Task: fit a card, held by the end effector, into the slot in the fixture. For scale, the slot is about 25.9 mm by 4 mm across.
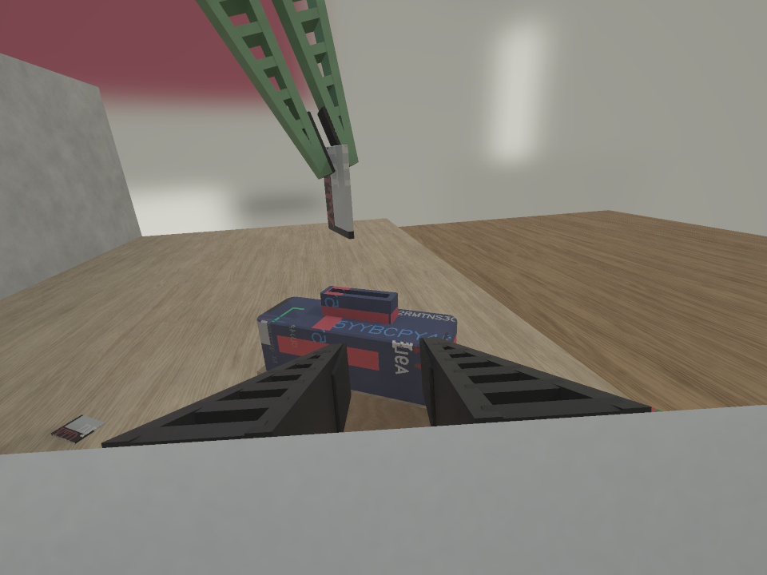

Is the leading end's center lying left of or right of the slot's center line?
left
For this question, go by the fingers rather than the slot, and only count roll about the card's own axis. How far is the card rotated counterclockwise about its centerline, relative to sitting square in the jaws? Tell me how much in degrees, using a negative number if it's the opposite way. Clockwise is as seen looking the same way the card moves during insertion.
-2
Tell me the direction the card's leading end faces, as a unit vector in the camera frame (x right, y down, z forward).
[0.04, 0.93, 0.36]
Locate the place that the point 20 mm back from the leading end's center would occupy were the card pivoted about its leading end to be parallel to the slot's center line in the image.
[336, 180]
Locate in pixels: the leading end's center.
[340, 233]
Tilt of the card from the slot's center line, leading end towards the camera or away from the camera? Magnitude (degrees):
0 degrees
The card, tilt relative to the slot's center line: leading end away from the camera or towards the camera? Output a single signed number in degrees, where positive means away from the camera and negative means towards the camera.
0
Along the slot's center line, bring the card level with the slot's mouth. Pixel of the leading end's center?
[345, 288]
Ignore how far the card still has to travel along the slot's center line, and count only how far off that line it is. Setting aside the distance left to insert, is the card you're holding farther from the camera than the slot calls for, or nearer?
Farther
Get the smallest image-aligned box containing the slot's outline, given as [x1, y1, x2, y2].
[327, 288, 390, 298]
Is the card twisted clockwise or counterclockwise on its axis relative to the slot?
clockwise
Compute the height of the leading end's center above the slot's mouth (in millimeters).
23
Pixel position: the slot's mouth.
[358, 292]
